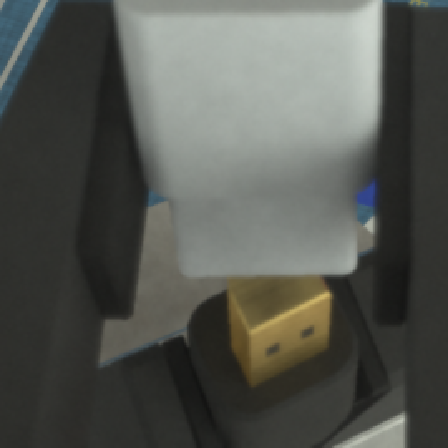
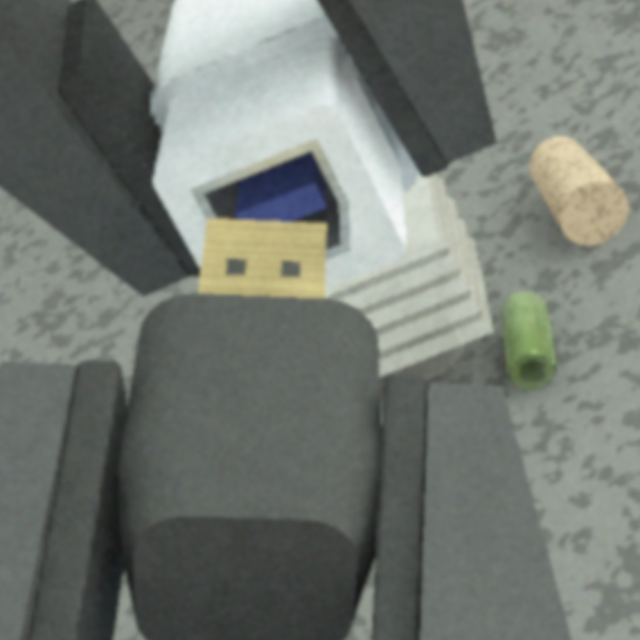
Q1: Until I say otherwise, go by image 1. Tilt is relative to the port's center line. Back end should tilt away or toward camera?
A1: toward
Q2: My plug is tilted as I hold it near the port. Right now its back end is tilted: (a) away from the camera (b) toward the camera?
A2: a
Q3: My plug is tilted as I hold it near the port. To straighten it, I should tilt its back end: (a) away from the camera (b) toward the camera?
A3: b
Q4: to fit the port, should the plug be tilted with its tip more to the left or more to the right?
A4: left
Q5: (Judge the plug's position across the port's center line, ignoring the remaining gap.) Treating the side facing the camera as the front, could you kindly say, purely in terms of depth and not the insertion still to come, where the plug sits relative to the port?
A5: In front of it
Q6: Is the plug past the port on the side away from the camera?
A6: No
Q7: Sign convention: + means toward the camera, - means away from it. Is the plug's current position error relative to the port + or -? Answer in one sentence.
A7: The error is +.
